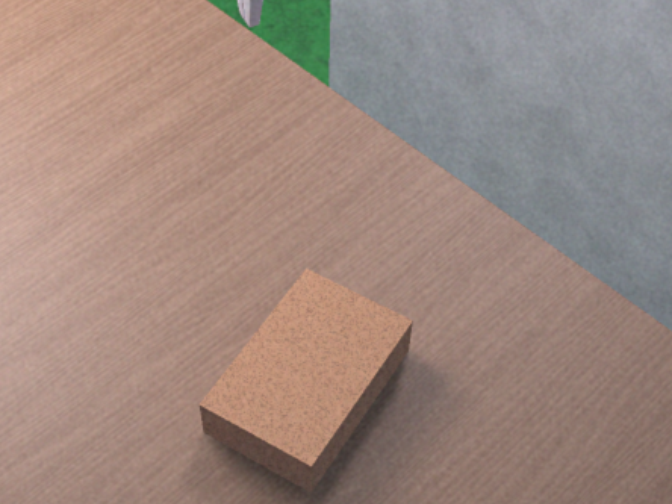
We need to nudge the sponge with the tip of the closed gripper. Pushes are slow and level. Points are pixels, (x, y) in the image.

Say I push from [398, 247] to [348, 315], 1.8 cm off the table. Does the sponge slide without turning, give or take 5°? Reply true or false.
true
